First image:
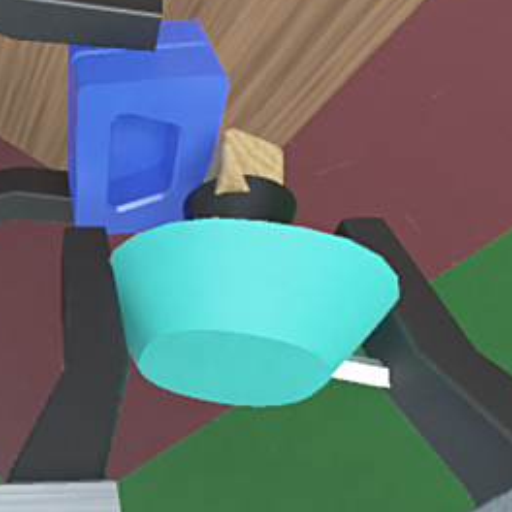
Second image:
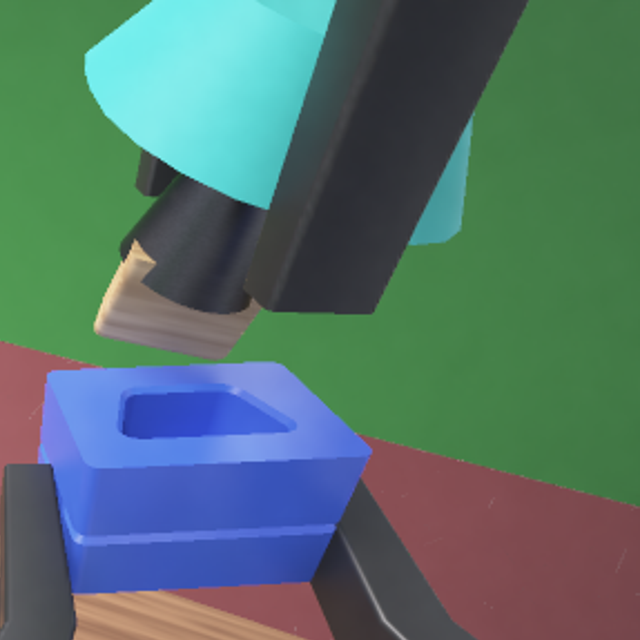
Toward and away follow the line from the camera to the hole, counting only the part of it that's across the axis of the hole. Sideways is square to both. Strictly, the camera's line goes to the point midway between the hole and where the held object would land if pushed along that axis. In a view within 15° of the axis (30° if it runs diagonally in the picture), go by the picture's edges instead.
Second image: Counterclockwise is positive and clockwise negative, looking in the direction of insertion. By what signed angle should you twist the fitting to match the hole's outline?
+3°

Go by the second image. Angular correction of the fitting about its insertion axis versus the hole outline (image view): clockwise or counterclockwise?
counterclockwise

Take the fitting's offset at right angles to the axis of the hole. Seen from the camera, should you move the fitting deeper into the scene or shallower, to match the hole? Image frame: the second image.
Shallower

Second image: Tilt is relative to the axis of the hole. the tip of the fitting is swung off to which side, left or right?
left

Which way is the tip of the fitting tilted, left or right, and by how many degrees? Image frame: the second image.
Left, 18 degrees

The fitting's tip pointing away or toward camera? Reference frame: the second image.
away

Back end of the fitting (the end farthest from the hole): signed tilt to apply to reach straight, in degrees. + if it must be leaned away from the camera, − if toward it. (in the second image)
9°

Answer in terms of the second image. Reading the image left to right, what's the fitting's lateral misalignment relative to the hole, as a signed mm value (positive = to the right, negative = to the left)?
-8.5 mm

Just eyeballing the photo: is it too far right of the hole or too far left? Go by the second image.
It's too far left.
